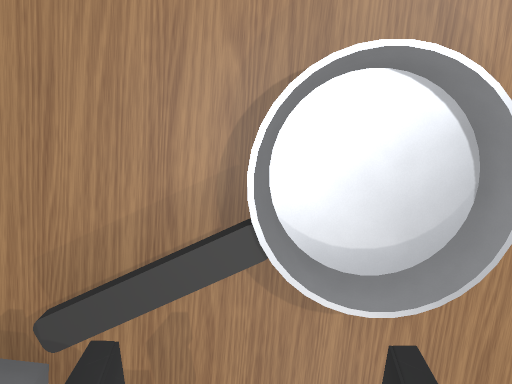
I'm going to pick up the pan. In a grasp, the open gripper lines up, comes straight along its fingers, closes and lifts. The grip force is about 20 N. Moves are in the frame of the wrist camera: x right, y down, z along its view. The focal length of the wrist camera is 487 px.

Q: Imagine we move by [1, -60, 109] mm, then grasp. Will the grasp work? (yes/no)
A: no

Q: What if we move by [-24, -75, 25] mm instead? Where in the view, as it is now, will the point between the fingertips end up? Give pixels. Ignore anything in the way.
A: [183, 117]

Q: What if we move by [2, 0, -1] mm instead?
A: [258, 367]
